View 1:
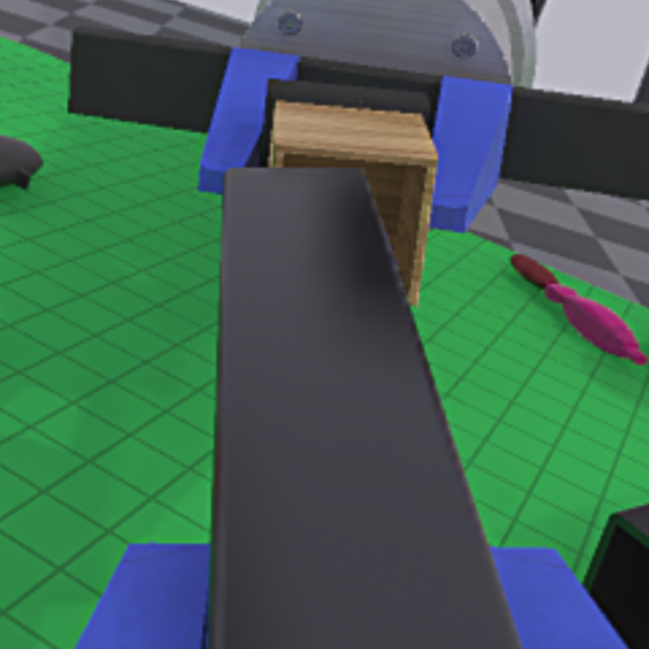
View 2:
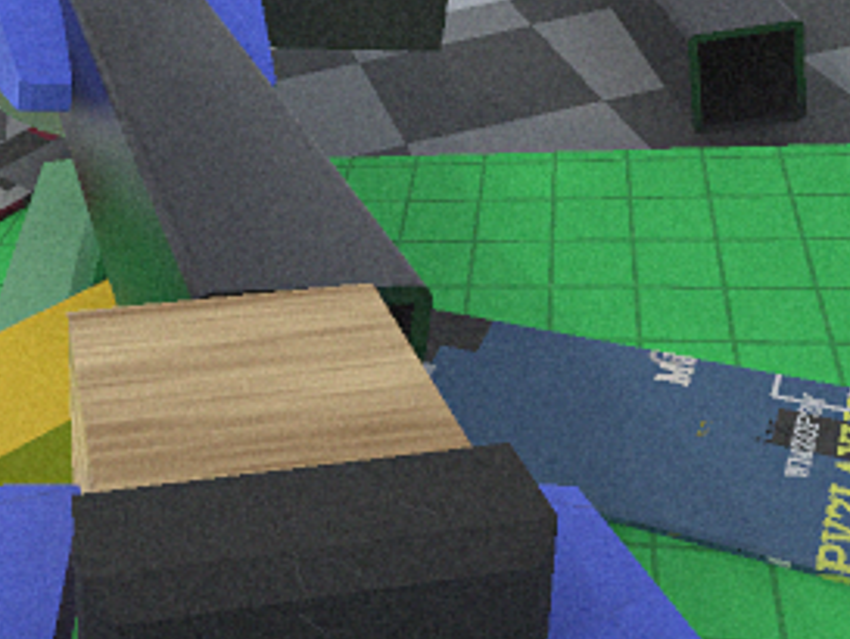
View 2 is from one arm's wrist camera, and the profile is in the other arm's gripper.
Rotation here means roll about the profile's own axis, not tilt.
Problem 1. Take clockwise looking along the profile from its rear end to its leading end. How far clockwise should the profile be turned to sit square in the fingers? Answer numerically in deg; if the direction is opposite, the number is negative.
0
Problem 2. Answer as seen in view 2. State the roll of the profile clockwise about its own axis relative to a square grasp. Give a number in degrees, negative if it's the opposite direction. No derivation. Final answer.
0
